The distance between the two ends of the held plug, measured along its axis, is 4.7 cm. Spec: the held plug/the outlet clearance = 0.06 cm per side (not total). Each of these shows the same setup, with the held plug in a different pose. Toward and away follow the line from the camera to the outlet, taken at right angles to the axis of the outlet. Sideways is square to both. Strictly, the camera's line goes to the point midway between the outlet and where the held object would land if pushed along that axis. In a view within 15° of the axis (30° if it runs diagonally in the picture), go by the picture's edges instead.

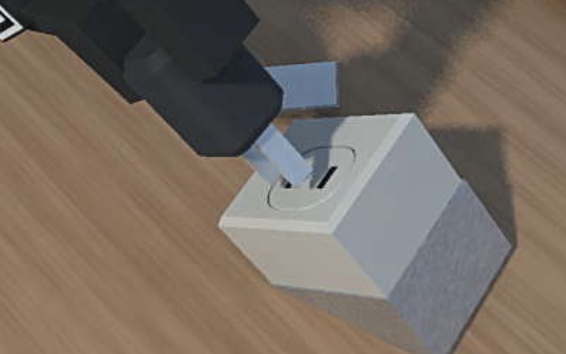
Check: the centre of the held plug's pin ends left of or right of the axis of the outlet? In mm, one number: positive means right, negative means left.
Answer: -4

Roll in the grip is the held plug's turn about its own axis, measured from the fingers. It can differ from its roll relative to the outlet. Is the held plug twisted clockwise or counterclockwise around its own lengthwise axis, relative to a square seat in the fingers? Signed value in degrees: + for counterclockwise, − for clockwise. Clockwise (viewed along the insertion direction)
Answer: -7

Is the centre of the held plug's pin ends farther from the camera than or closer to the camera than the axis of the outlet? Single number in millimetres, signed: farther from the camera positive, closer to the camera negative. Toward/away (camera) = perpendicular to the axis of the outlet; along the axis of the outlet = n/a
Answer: -2
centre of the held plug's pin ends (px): [291, 178]
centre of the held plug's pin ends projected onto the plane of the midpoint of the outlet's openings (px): [301, 190]

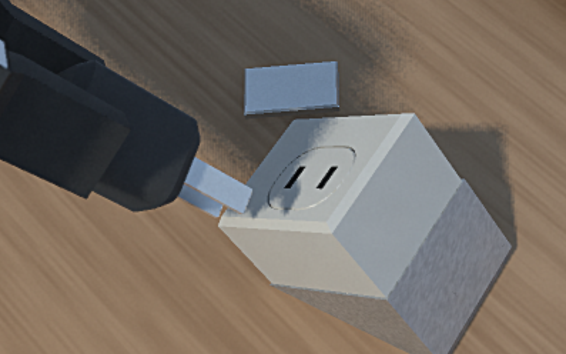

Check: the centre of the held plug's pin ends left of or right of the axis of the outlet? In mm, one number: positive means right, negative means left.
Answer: -18

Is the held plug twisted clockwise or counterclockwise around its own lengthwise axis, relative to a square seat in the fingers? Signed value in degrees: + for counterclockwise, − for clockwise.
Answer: 32

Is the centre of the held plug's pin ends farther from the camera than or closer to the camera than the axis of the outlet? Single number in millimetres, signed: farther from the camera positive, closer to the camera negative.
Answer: -11
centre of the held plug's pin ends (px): [234, 204]
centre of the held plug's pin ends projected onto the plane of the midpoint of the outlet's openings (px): [267, 241]

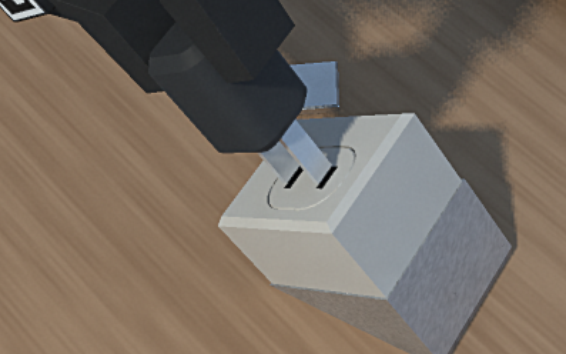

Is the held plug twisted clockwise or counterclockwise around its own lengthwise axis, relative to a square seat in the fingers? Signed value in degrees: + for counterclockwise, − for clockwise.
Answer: -2

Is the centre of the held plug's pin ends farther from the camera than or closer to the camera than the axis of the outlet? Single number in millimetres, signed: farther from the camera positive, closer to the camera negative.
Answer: -1
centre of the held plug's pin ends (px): [308, 175]
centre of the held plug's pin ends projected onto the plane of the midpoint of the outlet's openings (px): [310, 178]

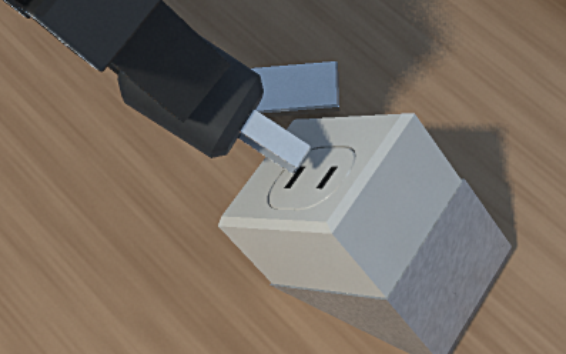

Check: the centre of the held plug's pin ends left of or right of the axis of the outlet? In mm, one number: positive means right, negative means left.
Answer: 1

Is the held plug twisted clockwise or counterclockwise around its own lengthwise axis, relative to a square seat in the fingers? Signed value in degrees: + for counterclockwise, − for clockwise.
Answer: 8

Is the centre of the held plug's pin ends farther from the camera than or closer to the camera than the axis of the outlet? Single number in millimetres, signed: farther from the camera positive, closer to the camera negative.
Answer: 2
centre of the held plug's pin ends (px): [302, 161]
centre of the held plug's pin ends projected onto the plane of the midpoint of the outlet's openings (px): [310, 171]

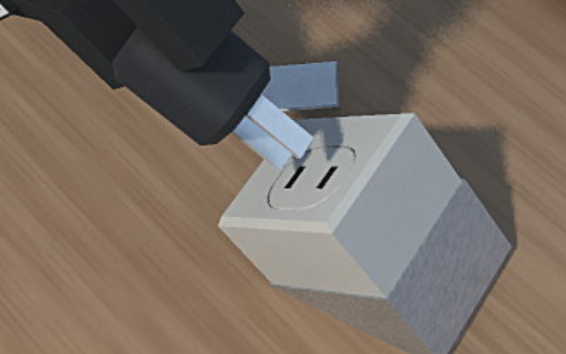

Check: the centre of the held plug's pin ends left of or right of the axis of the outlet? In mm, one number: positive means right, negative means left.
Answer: 1

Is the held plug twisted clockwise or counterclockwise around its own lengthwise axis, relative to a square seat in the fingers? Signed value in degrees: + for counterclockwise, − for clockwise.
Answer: 0

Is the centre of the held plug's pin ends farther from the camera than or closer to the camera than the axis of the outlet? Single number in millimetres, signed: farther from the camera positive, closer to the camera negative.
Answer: -1
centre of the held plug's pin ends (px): [297, 155]
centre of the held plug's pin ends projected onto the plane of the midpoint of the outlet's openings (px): [314, 177]

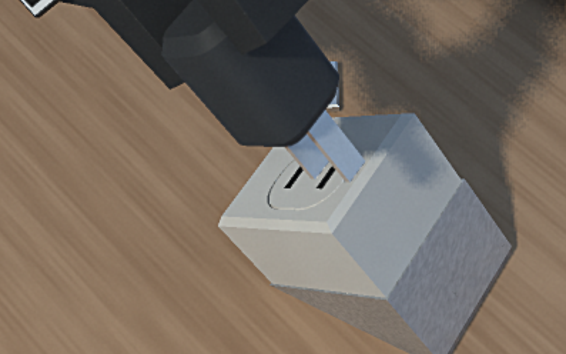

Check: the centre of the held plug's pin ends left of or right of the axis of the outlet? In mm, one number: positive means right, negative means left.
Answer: 6

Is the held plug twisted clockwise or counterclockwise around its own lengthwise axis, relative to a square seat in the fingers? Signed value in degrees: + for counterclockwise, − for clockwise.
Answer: -4

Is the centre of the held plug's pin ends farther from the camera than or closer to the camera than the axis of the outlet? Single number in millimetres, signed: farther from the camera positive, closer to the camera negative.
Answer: -26
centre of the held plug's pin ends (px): [338, 171]
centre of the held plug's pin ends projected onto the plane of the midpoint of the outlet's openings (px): [363, 202]

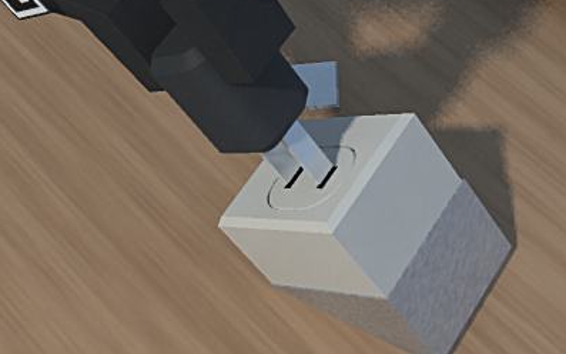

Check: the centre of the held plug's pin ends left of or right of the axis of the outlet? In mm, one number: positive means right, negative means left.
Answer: 0

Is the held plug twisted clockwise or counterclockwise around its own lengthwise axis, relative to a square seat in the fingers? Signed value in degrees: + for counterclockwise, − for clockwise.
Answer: 0

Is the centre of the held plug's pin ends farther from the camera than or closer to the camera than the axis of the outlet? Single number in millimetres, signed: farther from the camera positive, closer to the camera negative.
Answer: 0
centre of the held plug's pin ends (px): [309, 175]
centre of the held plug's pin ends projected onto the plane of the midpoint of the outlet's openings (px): [310, 177]

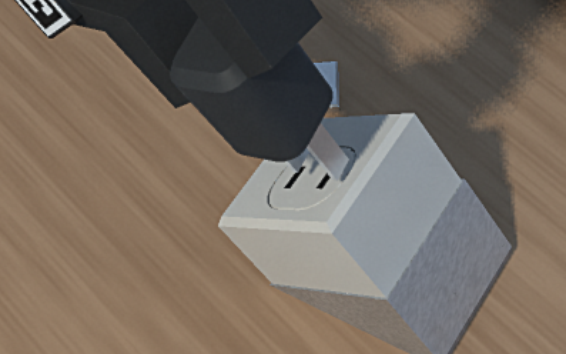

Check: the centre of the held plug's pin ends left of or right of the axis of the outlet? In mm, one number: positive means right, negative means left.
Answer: 4

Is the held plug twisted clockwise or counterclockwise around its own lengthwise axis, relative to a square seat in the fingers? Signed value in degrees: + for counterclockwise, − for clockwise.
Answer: -3

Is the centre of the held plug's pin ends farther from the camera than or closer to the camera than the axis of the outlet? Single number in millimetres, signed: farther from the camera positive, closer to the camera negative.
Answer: -6
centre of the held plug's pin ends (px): [321, 166]
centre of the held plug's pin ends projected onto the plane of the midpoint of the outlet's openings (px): [330, 177]
